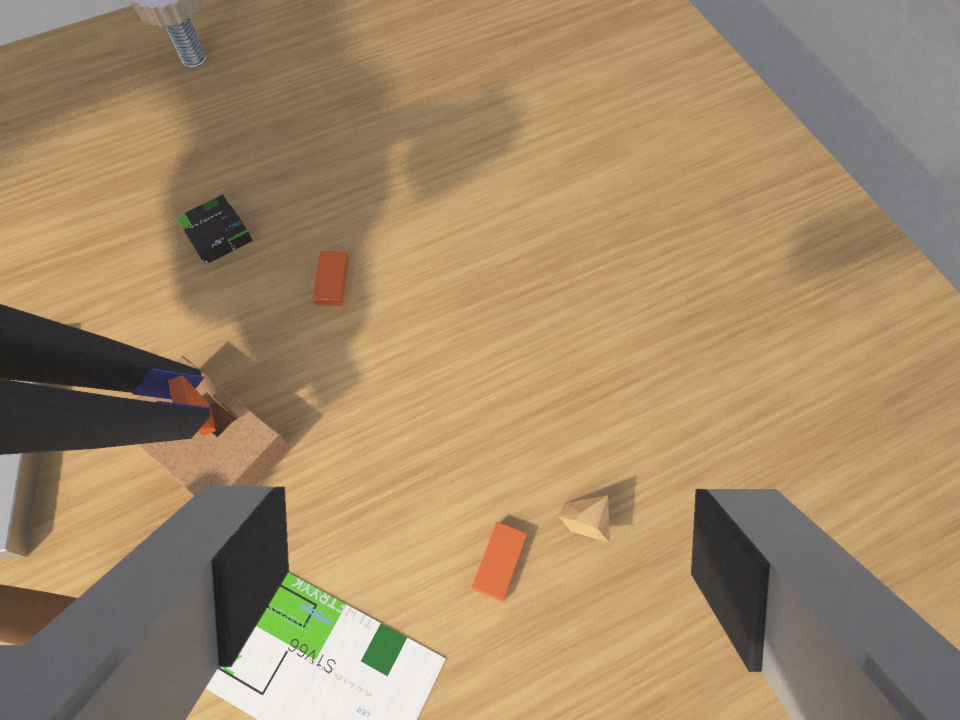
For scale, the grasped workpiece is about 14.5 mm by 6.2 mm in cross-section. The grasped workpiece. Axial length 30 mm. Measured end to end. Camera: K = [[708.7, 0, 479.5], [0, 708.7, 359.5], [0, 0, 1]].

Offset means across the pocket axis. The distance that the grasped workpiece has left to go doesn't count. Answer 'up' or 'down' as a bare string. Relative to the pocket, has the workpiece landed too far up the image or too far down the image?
down

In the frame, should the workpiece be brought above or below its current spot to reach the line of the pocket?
Above

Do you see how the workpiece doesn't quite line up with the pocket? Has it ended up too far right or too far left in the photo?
It's ended up too far left.

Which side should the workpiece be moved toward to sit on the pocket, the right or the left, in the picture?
right

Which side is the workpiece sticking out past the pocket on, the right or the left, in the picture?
left

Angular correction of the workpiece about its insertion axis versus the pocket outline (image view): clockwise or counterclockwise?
counterclockwise

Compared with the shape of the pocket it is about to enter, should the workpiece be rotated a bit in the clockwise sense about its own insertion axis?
No

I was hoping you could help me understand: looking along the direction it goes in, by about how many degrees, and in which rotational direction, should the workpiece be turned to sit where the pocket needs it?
30.0° counterclockwise

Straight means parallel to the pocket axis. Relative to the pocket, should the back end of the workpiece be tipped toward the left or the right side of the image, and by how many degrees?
Toward the right side, 2.0 degrees

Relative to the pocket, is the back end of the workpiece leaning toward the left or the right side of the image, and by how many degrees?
Toward the left side, 2.0 degrees

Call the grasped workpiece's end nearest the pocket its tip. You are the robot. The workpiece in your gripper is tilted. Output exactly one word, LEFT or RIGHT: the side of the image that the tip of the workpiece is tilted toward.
RIGHT
